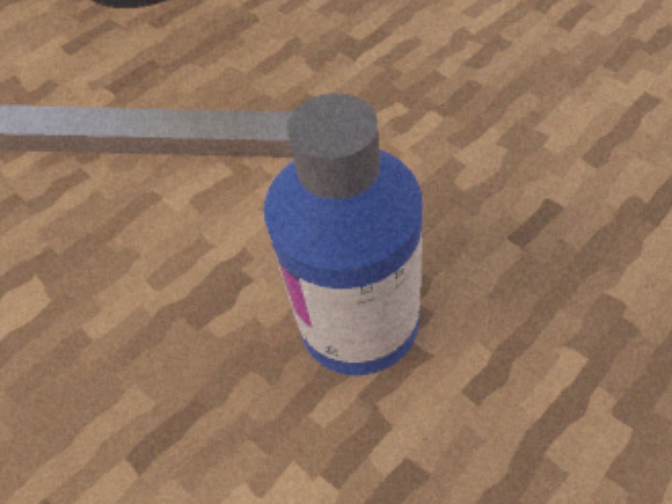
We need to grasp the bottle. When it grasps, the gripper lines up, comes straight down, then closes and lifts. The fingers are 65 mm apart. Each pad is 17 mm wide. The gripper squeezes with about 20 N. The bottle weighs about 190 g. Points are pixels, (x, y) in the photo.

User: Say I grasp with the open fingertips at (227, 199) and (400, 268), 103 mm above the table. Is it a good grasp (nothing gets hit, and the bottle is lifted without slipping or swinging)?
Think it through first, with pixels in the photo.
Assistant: Way in: clear.
The fingers overlap it by 6 mm from their tips.
They meet a corner or a slope.
That's too steep for friction to hold.
Answer: No.
